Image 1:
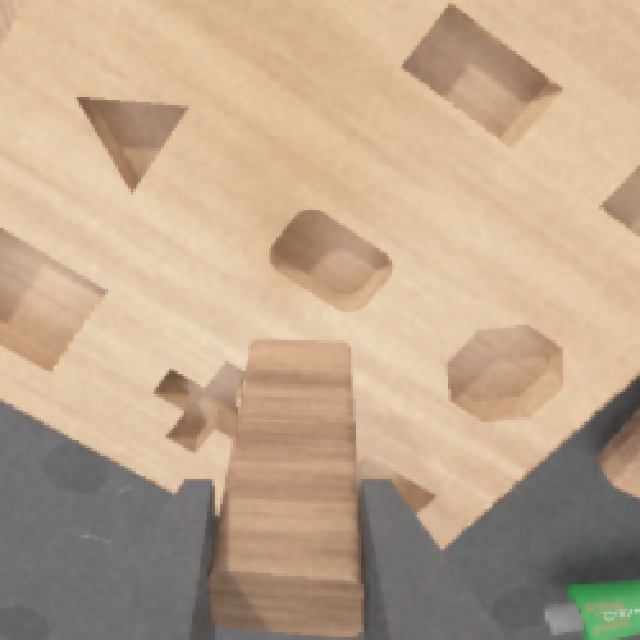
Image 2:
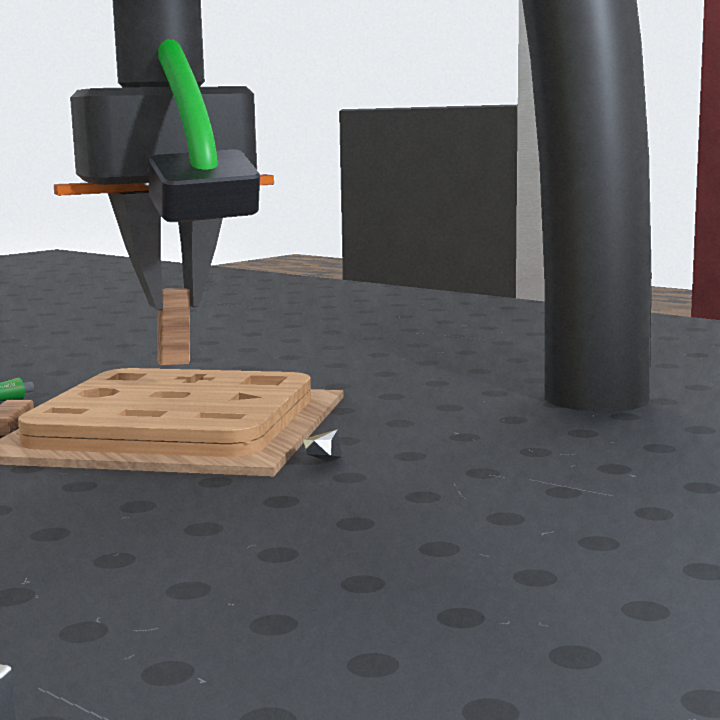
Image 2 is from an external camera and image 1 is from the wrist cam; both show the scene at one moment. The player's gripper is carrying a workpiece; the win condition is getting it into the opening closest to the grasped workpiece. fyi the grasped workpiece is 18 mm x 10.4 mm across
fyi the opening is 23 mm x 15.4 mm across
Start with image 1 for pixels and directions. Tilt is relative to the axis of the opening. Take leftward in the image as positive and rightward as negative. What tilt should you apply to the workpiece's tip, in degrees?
4°

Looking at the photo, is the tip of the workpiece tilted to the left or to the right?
To the right.

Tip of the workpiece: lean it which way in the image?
Left

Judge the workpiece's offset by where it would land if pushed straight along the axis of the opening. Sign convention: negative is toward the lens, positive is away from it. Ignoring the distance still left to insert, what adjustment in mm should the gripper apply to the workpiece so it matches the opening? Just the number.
-12

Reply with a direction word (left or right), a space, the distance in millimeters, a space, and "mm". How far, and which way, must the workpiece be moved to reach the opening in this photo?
right 7 mm

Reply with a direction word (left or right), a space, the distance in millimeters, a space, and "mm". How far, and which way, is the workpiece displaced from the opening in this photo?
left 7 mm

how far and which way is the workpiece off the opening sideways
7 mm left

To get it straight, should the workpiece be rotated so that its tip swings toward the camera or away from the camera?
Away from the camera

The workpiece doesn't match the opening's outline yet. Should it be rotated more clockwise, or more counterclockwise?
It should be rotated more clockwise.

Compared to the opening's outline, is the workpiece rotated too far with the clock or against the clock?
against
